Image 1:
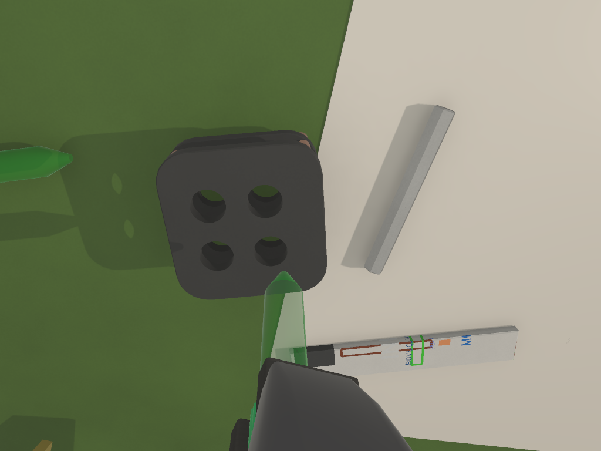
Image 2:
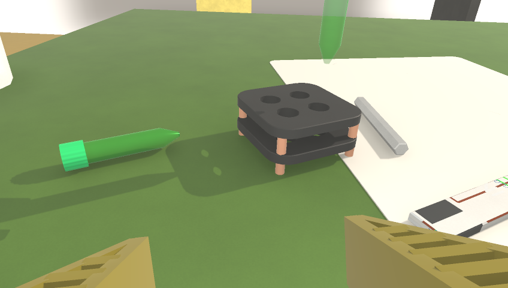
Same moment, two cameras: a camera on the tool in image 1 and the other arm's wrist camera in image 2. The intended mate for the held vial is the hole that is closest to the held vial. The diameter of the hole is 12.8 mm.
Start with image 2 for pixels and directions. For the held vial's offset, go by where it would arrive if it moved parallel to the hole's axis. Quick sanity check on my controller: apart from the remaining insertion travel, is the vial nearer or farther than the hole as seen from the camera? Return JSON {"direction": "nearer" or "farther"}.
{"direction": "farther"}
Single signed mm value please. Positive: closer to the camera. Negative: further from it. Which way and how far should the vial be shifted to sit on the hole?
6.1
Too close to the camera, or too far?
Too far.
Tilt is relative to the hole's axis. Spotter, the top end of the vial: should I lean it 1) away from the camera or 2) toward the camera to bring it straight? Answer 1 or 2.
1
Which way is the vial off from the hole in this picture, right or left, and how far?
Right, 1.4 mm
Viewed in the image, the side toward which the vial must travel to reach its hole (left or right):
Left
